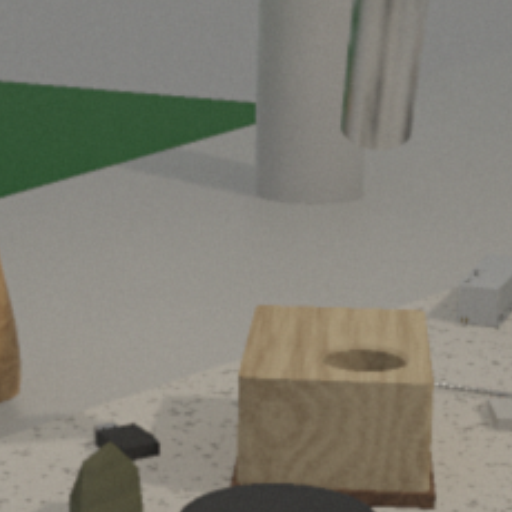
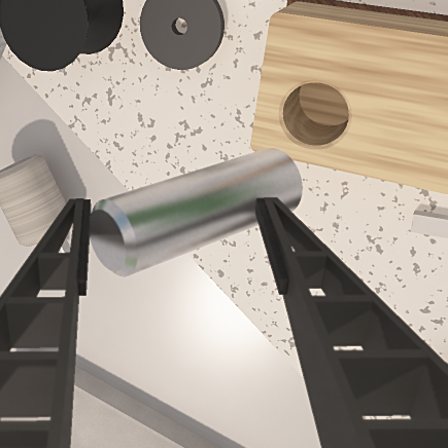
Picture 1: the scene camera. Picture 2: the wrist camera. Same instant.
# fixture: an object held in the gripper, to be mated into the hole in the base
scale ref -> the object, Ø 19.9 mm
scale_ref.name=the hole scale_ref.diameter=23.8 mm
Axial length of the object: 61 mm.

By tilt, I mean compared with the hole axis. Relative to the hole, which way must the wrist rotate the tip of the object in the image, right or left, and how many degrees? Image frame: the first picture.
Right, 4 degrees

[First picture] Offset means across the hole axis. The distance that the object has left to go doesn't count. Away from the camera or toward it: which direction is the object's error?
Away from the camera.

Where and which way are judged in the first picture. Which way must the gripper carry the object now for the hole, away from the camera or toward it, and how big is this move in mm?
Toward the camera, 3.7 mm.

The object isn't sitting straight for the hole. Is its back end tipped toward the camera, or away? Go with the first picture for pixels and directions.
Toward

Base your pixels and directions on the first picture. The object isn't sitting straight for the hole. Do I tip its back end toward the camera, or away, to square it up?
Away

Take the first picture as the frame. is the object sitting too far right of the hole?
yes

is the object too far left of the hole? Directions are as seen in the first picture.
no

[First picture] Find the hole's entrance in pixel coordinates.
(364, 357)

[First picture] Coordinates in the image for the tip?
(375, 133)

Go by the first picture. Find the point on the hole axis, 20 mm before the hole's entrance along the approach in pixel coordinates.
(366, 289)

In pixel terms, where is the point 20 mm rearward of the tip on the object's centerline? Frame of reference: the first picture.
(382, 73)

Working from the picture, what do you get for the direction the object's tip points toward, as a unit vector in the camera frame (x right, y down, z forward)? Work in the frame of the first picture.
[-0.02, 0.75, 0.66]

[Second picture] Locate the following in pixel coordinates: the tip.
(280, 179)

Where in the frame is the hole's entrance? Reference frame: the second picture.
(314, 115)

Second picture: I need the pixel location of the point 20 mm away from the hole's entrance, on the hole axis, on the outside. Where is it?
(302, 130)

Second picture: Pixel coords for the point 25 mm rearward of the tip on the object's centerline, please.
(216, 202)

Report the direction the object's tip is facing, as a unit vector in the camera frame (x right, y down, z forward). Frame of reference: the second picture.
[0.81, -0.26, 0.52]

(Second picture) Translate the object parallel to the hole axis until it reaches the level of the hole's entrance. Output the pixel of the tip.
(324, 120)

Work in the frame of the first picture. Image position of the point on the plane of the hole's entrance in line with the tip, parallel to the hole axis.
(368, 353)

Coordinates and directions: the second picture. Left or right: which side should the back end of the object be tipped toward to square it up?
Right
